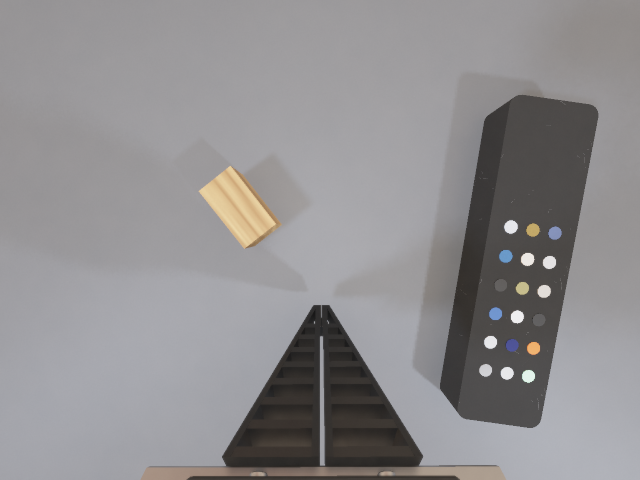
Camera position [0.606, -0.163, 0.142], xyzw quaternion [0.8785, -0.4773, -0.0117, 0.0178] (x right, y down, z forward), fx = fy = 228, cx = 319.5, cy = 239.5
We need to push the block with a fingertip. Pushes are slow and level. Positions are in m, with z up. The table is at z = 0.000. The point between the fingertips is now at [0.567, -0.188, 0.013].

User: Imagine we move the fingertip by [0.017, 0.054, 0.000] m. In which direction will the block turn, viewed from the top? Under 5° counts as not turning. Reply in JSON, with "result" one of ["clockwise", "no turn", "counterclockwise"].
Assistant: {"result": "no turn"}

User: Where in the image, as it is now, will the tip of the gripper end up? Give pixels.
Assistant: [257, 233]

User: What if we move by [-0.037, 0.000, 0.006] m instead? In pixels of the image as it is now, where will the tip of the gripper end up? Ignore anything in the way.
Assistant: [285, 368]

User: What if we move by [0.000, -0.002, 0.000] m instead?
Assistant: [324, 311]

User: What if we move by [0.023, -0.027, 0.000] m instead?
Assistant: [383, 302]
